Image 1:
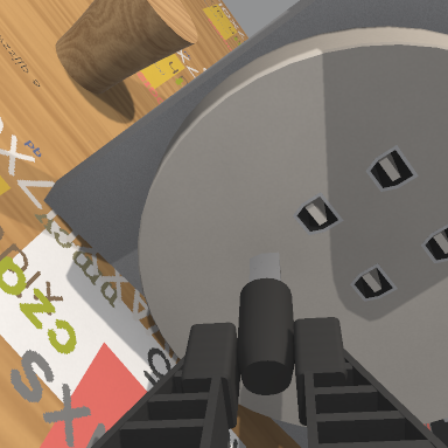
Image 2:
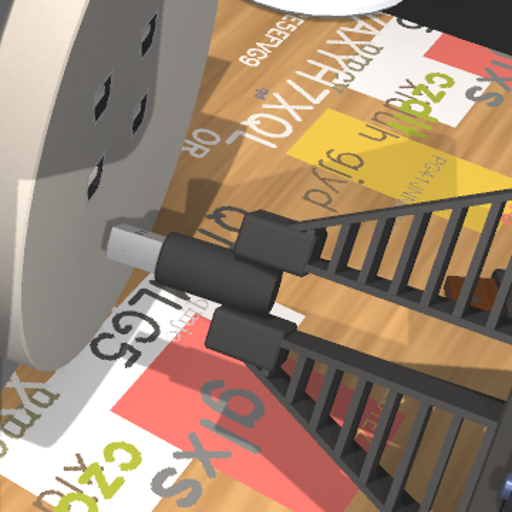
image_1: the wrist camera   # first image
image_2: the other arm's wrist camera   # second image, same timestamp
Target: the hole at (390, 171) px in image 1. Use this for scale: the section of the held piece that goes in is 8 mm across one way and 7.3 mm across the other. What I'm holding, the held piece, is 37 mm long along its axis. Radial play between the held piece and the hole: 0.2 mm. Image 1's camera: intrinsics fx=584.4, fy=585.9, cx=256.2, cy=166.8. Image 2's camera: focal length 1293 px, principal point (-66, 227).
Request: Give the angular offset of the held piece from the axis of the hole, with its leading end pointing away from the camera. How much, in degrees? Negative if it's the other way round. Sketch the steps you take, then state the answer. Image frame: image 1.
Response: Leading end at (265, 266)
30 mm back along its center line: (266, 352)
If it were straight, that would be at (265, 356)
The difference has a component of 3.5 px towards the camera
At about 3.72 px/mm, that's 3.5 / 3.72 = 0.9 mm
Its tail end leans asin(0.9 / 30) = 2° that way, so its leading end points away from the camera
Final answer: 2
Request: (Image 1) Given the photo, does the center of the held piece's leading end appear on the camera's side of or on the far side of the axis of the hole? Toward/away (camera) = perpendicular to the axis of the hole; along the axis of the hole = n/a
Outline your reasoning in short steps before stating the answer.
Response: Image 1: leading end at (265, 266), hole at (390, 171)
Image 2: leading end at (113, 240), hole at (102, 99)
Let g be the gap along the axis, d the offset away from image 1's camera, and s the offset to the right in image 1
s ≈ -33.5 mm
In image 1 it looks 11.0 mm out along the axis: 0.5 g + 0.84 d + 0.21 s = 11.0
In image 2 it looks 11.2 mm out along the axis: 0.96 g + 0.26 d - 0.05 s = 11.2
Solving: g = 4.9 mm, d = 18.6 mm
Final answer: far side
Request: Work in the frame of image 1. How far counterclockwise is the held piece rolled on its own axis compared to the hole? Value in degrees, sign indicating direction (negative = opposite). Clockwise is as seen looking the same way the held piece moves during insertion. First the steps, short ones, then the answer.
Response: Across its leading end, its midline runs from (251, 267) to (280, 265)
Matched to the hole, that would run from (253, 273) to (277, 258)
So it's rolled about 32° clockwise
Final answer: -32
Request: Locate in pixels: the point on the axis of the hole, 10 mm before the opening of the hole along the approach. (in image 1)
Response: (398, 192)
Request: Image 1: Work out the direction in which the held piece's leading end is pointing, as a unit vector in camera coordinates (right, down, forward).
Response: [0.01, -0.43, 0.90]
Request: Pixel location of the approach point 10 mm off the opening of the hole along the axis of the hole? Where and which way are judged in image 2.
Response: (148, 112)
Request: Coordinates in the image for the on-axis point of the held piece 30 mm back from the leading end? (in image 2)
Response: (243, 282)
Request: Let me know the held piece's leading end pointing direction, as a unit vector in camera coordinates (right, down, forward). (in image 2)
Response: [-0.87, -0.29, 0.39]
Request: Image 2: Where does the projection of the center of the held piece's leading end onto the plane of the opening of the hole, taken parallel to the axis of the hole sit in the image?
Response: (93, 234)
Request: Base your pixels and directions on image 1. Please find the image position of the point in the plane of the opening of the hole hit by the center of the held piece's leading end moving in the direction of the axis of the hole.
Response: (265, 254)
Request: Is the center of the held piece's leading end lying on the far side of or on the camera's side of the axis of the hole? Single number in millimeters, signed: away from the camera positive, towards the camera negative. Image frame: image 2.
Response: 26.0
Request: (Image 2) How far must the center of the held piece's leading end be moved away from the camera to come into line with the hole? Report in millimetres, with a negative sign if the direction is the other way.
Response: -26.0
